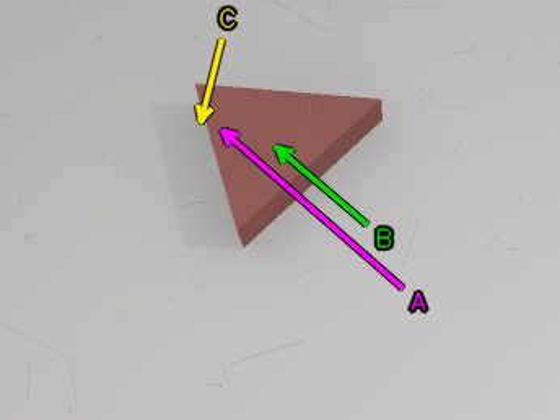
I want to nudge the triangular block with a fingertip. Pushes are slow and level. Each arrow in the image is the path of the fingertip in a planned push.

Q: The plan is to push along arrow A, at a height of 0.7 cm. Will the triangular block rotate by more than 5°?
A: Yes.
